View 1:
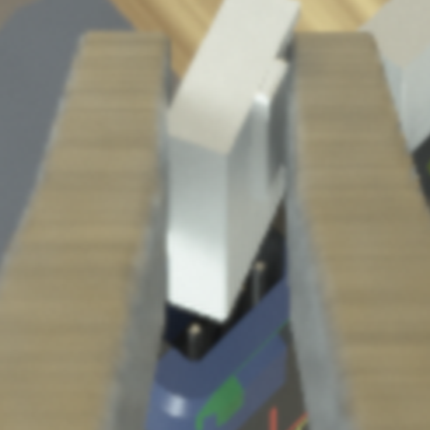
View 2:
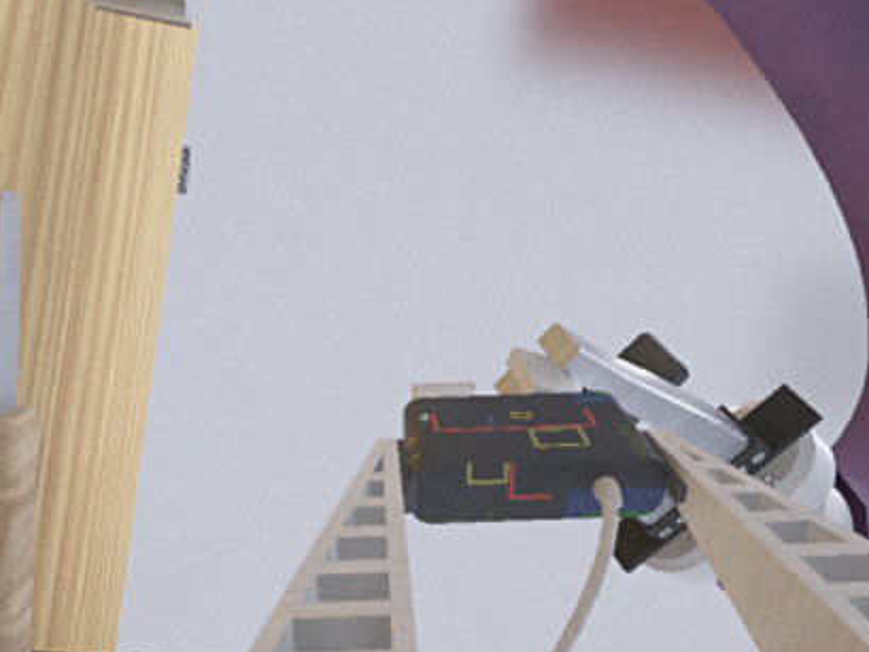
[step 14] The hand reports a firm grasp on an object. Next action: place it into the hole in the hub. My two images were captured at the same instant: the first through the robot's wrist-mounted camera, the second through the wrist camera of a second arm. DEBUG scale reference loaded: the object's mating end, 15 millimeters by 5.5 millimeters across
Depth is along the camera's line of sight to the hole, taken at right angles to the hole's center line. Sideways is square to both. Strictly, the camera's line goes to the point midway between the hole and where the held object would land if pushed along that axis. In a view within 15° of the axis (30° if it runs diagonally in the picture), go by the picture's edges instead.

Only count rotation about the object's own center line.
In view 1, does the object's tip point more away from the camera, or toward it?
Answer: away
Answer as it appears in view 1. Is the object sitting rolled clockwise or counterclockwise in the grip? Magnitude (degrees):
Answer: clockwise, 21.9 deg
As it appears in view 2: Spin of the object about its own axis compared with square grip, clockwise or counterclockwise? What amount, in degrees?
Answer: counterclockwise, 21.9 deg
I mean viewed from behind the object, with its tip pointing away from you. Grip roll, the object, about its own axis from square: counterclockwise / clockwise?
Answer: clockwise
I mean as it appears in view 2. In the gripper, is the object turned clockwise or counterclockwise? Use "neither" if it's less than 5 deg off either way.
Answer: counterclockwise
